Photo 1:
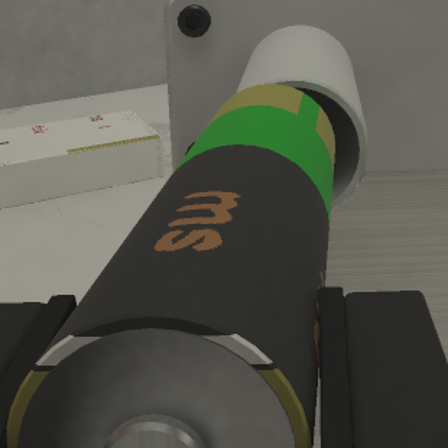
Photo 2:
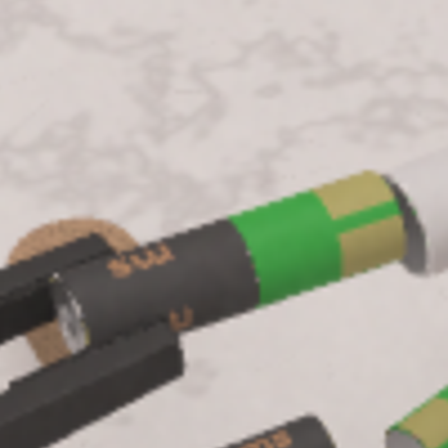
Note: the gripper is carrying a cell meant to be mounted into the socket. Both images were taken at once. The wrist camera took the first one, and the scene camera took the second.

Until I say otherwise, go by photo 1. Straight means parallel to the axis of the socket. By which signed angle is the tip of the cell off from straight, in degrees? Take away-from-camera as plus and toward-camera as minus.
+2°
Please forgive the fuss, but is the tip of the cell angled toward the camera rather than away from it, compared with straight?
No
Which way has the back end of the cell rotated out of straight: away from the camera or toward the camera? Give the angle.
Toward the camera, 2°
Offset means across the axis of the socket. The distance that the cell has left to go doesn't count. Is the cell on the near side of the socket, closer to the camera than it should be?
Yes
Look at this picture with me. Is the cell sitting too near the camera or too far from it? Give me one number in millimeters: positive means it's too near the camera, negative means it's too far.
+1 mm
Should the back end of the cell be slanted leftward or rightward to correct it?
It should be slanted rightward.
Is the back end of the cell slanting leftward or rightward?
It slants leftward.
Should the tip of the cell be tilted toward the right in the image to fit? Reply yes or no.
no
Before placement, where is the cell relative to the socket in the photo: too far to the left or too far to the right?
It's too far to the left.
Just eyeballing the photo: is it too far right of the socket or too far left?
It's too far left.
